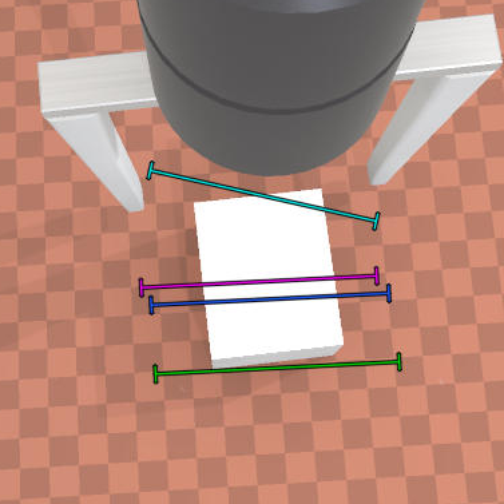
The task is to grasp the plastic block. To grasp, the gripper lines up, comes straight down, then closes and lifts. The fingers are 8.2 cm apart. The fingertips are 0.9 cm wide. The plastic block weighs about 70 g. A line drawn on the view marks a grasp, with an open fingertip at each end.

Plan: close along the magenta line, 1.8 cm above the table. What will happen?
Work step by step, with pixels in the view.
Open fingertips: [141, 287] and [376, 275]
Way in: clear.
The fingers overlap it by 1.6 cm from their tips.
Width at the pads: 4.3 cm
Once gripped, the pads press on it head-on.
Weight: about 70 g
Center of mass: [265, 281], 0.0 cm horizontally from the middle of where it's gripped
The pads can hold that.
Answer: It's held firmly, and lifts cleanly.
